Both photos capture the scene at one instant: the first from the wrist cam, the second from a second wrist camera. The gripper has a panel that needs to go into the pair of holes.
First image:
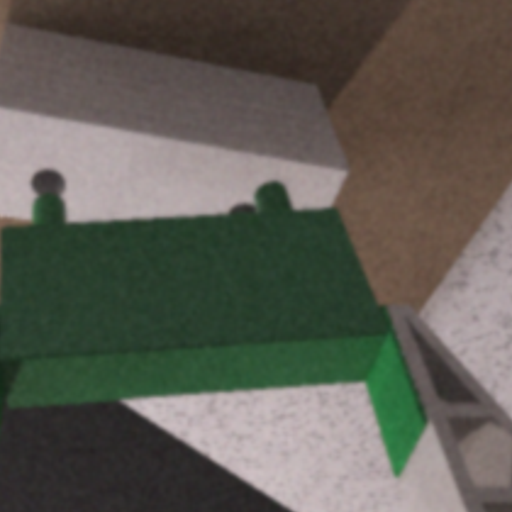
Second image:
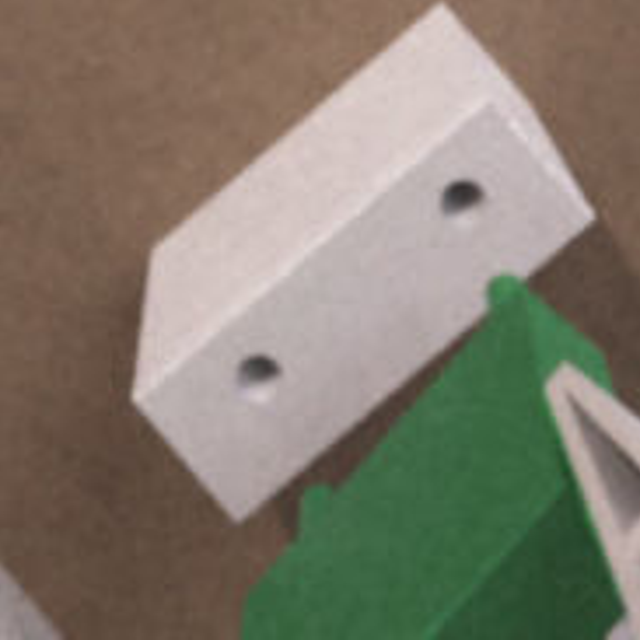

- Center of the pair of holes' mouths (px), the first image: (148, 201)
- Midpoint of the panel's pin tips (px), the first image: (160, 198)
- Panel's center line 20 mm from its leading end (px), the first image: (175, 278)
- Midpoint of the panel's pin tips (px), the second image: (413, 398)
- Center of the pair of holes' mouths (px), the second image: (361, 291)
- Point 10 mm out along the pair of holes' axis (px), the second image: (370, 341)
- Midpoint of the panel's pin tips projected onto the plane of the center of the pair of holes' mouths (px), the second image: (400, 336)
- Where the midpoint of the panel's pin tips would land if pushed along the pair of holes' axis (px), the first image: (158, 163)
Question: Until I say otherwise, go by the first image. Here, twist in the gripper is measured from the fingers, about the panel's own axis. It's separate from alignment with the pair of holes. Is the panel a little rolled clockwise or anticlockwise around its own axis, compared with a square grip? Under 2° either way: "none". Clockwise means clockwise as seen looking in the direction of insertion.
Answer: none
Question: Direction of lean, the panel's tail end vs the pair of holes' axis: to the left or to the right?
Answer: Right
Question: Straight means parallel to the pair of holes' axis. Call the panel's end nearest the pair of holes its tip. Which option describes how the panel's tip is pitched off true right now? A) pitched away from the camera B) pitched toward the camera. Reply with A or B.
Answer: B
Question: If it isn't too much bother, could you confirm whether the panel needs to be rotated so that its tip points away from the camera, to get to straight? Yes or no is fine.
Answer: Yes
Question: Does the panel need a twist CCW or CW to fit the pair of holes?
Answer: It needs an 11° twist CW.
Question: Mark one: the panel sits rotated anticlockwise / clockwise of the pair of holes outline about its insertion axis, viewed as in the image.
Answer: anticlockwise
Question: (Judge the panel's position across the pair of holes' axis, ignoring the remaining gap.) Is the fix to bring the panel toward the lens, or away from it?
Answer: Away from the lens, 8 mm.
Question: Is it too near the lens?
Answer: Yes
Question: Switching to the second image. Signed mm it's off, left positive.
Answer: -4 mm
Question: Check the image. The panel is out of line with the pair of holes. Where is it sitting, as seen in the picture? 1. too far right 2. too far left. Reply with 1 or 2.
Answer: 1
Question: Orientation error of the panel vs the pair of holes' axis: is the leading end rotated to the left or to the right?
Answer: Right
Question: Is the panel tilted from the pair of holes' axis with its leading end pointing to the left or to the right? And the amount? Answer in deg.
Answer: Right, 7°
